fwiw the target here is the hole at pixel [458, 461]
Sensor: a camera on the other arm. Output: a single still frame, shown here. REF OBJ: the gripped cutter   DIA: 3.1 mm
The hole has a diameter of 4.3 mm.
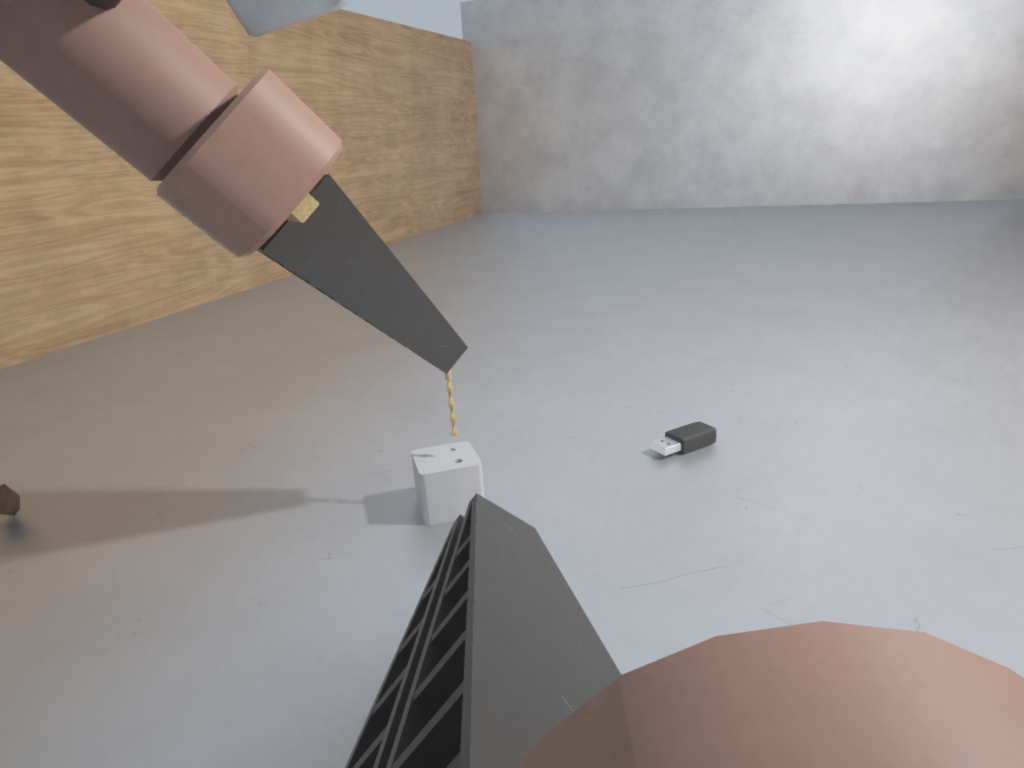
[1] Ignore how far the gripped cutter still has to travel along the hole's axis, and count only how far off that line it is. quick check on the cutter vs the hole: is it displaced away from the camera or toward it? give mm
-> away from the camera, 5 mm
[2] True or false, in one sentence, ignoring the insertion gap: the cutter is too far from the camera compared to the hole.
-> True, it is too far from the camera.
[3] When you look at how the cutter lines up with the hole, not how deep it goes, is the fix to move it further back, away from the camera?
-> No
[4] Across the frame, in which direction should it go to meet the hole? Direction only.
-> right
